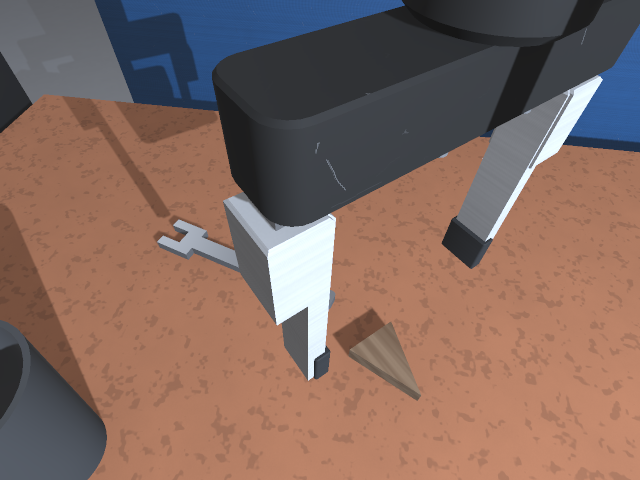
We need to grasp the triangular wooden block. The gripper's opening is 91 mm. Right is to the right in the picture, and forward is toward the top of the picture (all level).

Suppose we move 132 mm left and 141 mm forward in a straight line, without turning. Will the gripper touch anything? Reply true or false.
false
